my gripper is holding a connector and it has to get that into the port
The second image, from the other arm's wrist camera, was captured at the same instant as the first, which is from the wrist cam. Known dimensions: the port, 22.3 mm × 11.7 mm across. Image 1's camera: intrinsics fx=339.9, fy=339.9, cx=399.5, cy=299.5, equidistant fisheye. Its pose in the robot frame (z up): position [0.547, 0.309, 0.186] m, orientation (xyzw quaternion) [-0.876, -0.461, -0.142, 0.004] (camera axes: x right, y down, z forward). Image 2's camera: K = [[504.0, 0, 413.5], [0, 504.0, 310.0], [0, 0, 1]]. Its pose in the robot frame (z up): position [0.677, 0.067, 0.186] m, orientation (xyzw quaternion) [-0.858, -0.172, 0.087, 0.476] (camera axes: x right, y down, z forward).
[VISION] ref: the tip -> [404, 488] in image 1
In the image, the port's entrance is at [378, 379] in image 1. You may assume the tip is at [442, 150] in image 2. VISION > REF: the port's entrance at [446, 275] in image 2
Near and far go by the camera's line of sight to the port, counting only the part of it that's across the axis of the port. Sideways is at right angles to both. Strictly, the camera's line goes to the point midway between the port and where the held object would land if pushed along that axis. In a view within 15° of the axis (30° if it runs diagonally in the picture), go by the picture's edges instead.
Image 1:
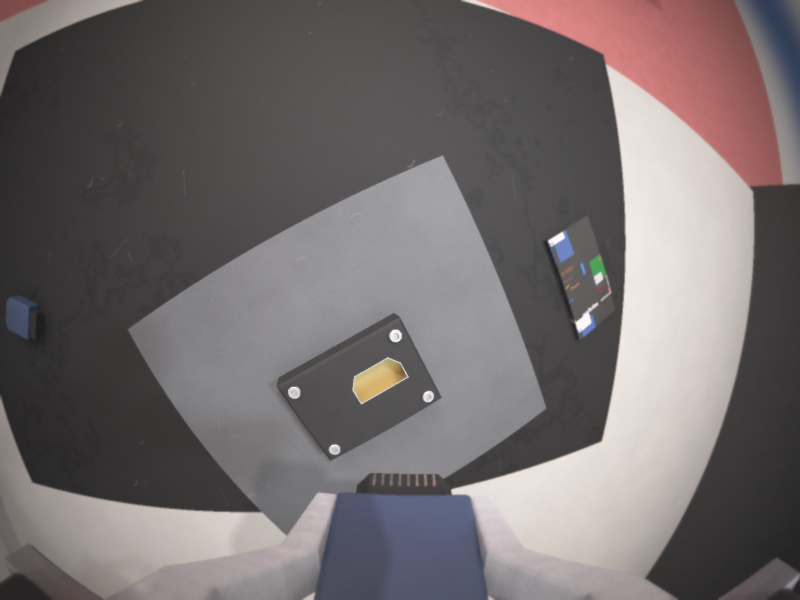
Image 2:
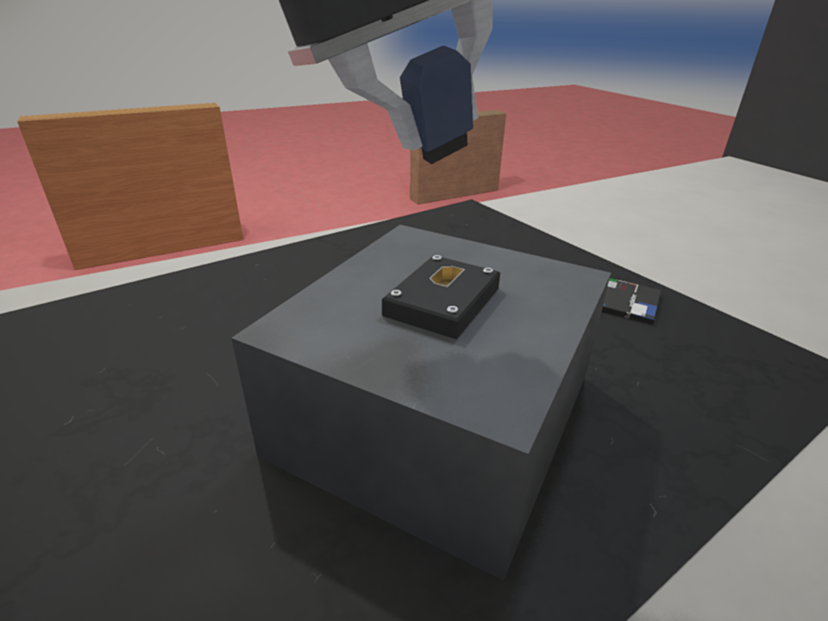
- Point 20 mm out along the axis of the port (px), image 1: [388, 398]
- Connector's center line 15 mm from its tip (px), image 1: [402, 540]
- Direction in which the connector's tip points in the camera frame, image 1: [0.02, -0.28, 0.96]
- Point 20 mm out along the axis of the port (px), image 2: [447, 241]
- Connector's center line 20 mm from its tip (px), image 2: [438, 110]
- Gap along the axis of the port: 68.9 mm
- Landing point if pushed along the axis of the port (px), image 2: [436, 280]
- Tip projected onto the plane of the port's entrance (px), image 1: [359, 384]
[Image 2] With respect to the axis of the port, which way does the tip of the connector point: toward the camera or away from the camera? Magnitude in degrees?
17° away
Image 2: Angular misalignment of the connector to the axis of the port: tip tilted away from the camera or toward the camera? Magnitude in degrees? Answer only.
17° away
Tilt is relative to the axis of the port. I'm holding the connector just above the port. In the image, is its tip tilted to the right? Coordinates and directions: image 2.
Yes
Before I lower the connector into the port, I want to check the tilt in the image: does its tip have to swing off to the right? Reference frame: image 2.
No
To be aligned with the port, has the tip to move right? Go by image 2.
Yes
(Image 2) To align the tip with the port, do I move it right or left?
Right
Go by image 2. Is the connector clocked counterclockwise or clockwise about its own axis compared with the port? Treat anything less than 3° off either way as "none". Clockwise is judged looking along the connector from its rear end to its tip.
Clockwise
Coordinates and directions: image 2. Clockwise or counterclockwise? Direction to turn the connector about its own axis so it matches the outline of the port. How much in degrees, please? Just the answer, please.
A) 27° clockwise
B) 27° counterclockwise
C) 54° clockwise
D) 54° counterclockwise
B
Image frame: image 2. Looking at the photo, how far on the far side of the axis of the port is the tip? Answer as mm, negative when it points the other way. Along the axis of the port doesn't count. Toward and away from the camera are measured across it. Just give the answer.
-6.3
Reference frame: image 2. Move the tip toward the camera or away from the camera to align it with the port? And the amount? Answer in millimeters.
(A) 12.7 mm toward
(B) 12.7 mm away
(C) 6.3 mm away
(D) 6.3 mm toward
C
